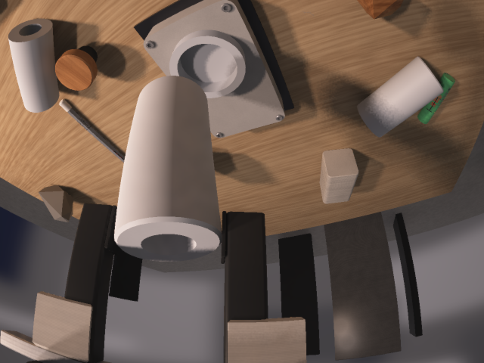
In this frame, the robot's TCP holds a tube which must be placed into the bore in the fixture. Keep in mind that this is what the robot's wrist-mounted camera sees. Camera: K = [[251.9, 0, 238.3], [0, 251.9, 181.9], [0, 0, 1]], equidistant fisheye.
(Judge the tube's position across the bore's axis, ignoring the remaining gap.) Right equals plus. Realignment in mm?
15.2 mm

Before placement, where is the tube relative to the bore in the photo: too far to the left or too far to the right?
It's too far to the left.

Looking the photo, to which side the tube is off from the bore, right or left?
Left

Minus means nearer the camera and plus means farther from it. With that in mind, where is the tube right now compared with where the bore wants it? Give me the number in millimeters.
-3.3 mm

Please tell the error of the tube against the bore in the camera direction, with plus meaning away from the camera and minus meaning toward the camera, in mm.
-3.3 mm

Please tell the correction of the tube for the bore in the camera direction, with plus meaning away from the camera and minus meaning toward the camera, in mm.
+3.3 mm

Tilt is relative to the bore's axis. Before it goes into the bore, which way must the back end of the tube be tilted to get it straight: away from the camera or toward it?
The back end must be tilted 7° away from the camera.

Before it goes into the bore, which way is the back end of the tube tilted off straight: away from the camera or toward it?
The back end is tilted 7° toward the camera.

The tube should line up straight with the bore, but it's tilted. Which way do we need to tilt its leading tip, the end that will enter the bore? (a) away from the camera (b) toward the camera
b

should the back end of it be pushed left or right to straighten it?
left
